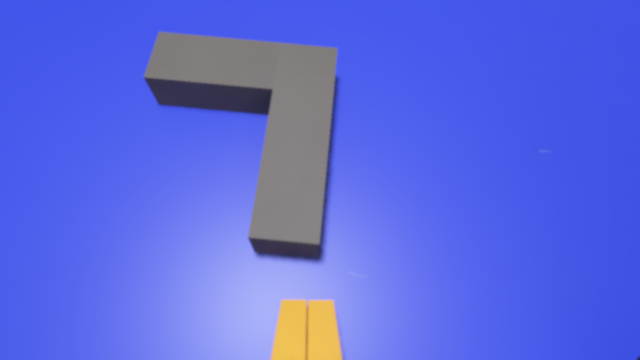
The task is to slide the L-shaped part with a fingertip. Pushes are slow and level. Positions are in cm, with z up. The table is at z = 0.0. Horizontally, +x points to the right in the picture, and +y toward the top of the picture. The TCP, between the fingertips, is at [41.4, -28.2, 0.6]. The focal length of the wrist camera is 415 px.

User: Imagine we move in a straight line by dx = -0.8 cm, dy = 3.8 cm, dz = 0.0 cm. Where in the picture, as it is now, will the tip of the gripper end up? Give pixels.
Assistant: [286, 200]

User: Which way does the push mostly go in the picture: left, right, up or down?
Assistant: up

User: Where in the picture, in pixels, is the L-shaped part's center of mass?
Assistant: [266, 116]

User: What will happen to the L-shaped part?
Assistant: It slides along with almost no turn.
